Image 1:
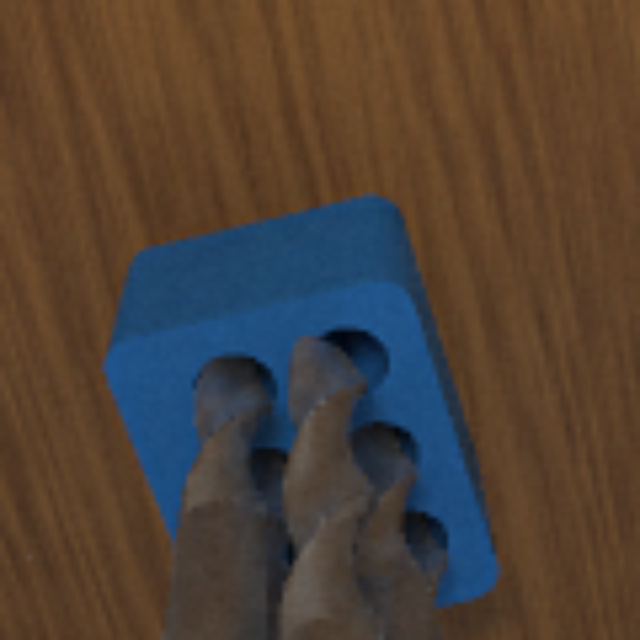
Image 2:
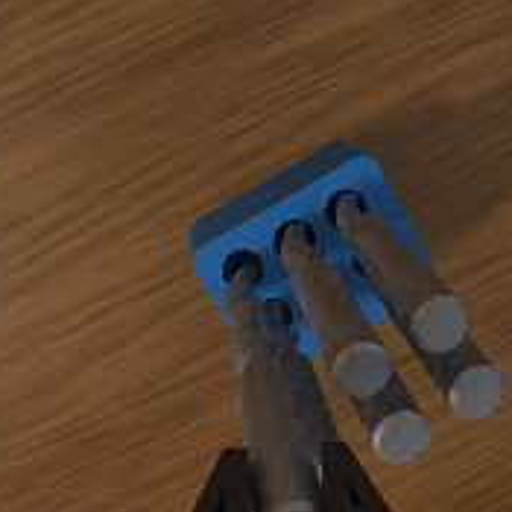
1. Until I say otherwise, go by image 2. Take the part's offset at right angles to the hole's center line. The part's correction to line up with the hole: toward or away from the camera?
Toward
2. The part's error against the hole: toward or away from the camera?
Away
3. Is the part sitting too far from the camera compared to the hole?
Yes
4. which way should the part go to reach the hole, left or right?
right
